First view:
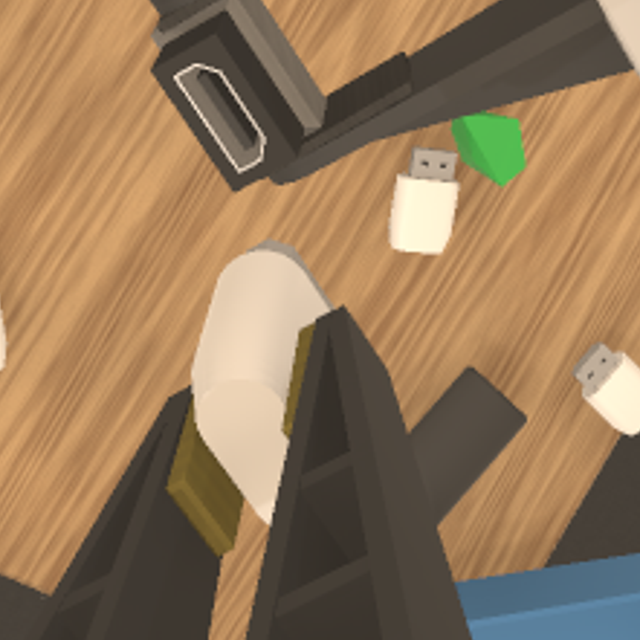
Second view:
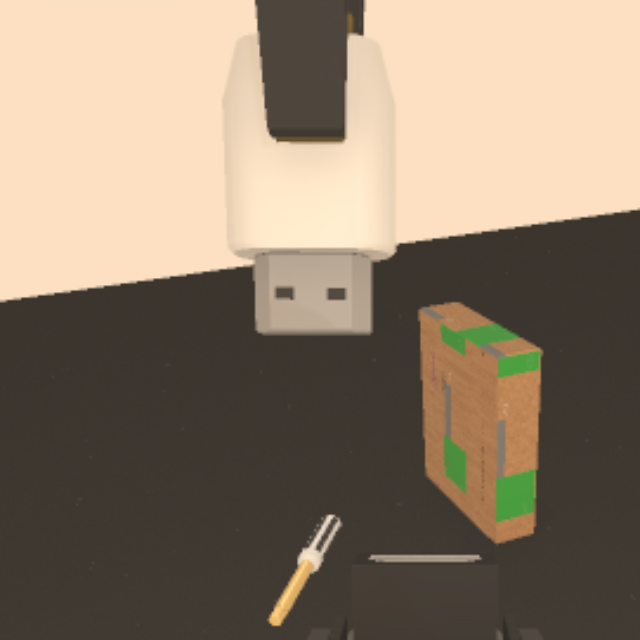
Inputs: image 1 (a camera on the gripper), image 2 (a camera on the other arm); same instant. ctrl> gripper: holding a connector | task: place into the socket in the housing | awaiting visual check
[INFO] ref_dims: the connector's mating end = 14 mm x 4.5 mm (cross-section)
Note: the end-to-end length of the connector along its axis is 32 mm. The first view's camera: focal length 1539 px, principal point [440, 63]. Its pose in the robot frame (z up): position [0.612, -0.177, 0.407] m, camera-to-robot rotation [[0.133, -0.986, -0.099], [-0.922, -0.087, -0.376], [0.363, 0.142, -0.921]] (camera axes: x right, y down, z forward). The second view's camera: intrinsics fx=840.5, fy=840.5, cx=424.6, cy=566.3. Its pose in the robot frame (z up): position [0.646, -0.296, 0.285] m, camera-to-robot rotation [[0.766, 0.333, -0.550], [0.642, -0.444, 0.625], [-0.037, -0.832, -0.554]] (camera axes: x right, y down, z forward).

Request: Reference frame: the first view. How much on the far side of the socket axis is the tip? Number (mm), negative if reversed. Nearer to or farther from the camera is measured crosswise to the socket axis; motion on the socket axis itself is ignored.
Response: 5.6
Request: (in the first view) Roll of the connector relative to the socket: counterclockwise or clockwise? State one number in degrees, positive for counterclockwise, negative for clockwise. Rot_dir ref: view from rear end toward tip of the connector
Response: 0.0
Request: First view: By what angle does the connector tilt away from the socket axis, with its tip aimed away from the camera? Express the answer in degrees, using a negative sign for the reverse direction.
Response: 0.2
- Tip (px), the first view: [299, 290]
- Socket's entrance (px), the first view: [224, 114]
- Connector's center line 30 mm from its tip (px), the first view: [270, 446]
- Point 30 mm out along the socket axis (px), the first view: [187, 217]
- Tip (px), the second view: [313, 332]
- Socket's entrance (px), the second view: [425, 558]
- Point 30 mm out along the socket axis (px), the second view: [425, 328]
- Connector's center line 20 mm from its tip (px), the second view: [310, 157]
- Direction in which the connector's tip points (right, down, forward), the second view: [0.00, 0.98, 0.18]
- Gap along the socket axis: 29.0 mm
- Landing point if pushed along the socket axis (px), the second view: [319, 565]
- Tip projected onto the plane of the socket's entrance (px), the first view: [319, 182]
